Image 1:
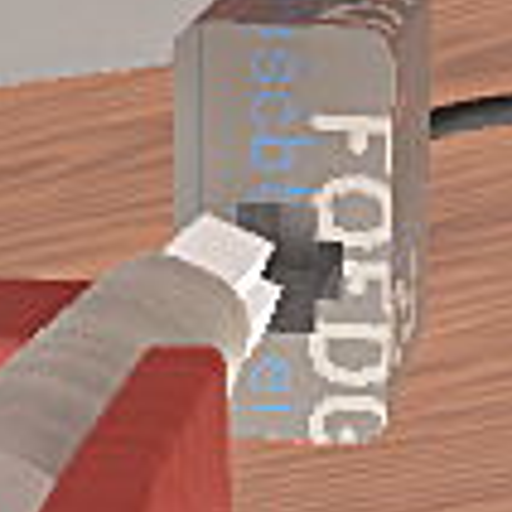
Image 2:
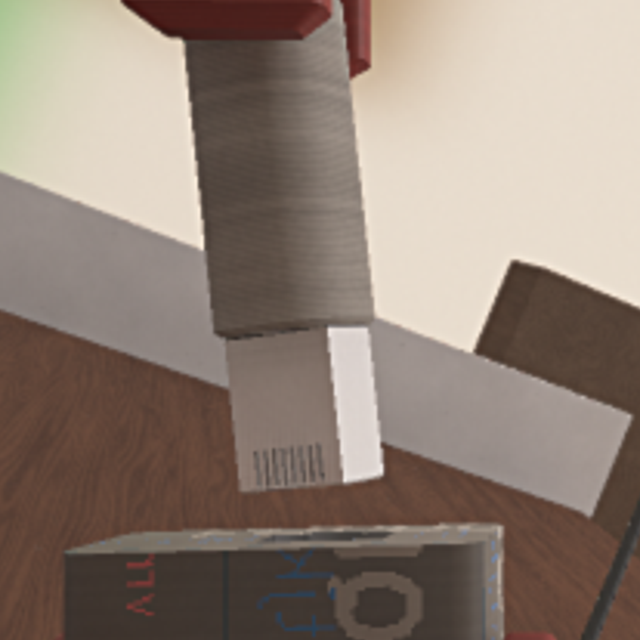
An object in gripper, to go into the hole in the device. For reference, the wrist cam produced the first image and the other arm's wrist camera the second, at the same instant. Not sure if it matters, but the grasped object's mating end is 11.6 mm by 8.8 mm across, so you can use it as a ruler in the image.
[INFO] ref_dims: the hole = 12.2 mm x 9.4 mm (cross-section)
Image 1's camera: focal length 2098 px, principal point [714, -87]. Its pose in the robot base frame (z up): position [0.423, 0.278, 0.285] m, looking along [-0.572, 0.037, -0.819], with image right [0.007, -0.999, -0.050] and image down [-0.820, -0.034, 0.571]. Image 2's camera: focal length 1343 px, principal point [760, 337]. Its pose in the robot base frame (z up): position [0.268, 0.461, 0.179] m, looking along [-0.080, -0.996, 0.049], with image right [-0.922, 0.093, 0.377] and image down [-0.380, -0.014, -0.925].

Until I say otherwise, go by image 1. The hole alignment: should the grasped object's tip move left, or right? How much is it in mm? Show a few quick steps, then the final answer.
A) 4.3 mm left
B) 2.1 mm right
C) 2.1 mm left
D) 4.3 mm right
Tip at [213, 286], hole at [277, 268]
Gap along the axis ≈ 5.5 mm
Pushed straight in, it lands at [228, 263]
Its miss has a component of 48.0 px left
Scale that way ≈ 11.13 px/mm
Offset = 48.0 / 11.13 = 4.3 mm
Answer: D

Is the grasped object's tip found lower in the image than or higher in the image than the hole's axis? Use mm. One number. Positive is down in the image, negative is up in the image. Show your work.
Tip at [213, 286], hole at [277, 268]
Gap along the axis ≈ 5.5 mm
Pushed straight in, it lands at [228, 263]
Its miss has a component of 4.7 px up in the image
Scale that way ≈ 10.57 px/mm
Offset = 4.7 / 10.57 = 0.4 mm
Answer: -0.4

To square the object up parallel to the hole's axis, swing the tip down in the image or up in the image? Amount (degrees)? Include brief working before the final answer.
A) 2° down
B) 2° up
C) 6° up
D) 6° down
Tip at [213, 286]
30 mm back along its center line: [105, 404]
If it were straight, that would be at [110, 442]
The difference has a component of 37.0 px up in the image
At about 12.78 px/mm, that's 37.0 / 12.78 = 2.9 mm
Its tail end leans asin(2.9 / 30) = 6° that way, so its tip points down in the image
Answer: C

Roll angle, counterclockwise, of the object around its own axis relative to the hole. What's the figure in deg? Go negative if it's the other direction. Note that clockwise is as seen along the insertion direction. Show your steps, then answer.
Across its tip, its midline runs from [167, 266] to [259, 307]
Matched to the hole, that would run from [163, 283] to [263, 289]
So it's rolled about 21° clockwise
Answer: -21

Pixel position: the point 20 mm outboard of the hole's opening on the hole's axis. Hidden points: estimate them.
[221, 360]

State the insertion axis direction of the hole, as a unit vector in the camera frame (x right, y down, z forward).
[0.02, -0.20, 0.98]

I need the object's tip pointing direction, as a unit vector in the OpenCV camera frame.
[0.03, -0.11, 0.99]

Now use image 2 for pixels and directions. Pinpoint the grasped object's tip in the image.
[313, 485]

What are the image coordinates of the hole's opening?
[327, 537]

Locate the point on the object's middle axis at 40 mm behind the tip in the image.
[269, 76]

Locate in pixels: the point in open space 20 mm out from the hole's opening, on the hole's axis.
[326, 337]

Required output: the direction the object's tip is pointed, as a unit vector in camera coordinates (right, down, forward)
[0.11, 0.99, -0.02]

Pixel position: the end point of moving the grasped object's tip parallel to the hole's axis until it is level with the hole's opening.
[313, 542]
